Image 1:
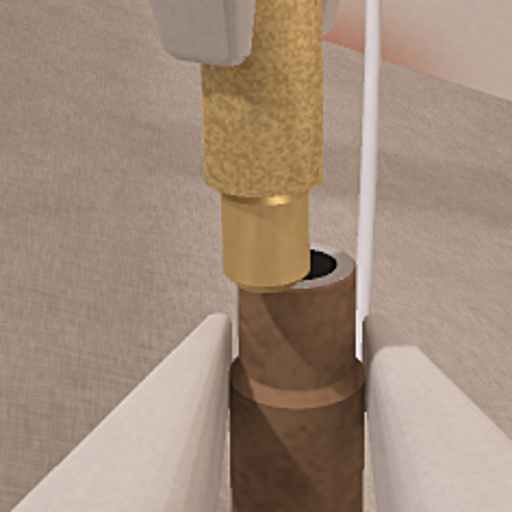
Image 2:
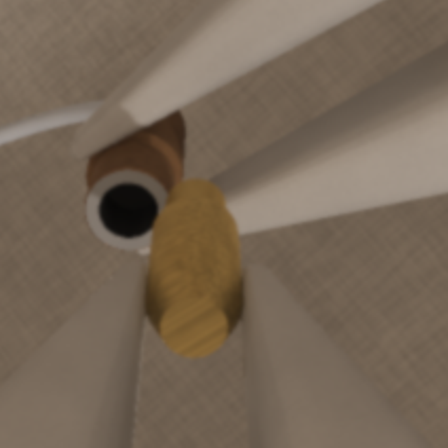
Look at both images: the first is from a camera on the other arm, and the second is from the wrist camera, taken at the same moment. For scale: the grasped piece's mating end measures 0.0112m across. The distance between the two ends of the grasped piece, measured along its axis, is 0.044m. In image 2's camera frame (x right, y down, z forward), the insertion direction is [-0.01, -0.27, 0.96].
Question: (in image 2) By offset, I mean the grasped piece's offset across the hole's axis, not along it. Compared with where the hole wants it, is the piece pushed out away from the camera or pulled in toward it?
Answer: Pulled in
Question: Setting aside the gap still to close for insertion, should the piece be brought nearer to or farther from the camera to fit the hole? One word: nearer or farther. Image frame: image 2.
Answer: farther
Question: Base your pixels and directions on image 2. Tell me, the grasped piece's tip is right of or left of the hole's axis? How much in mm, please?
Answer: 12 mm right
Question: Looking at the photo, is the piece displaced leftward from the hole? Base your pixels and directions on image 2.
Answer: No
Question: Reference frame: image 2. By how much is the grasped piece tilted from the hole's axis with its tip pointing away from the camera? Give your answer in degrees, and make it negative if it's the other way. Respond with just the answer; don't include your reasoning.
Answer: -1
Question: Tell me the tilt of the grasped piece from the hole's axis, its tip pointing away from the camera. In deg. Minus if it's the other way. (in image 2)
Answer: -1
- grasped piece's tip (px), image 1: [266, 280]
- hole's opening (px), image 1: [297, 264]
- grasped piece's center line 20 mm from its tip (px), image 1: [263, 131]
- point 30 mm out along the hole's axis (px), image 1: [296, 56]
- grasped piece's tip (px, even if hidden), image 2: [195, 202]
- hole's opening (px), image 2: [128, 210]
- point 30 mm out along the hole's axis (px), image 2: [114, 286]
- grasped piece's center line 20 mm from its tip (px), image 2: [195, 252]
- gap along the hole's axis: 3 mm
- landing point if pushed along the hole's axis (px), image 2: [195, 196]
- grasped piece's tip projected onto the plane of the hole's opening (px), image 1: [267, 302]
